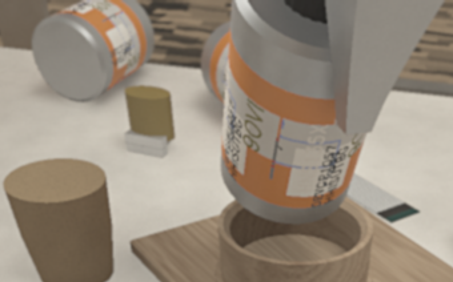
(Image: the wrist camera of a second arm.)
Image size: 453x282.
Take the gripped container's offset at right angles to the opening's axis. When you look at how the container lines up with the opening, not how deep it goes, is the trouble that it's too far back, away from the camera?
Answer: Yes

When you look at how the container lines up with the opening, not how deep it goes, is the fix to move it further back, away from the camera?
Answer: No

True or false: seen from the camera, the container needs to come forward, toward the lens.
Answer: True

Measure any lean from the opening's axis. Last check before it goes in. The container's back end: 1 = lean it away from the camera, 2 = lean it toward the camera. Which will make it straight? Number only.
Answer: 1

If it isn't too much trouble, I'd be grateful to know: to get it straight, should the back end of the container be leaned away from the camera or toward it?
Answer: Away

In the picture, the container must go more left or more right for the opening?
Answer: More right

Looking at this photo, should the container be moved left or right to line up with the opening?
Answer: It should be moved right.

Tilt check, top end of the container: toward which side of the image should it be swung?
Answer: Left
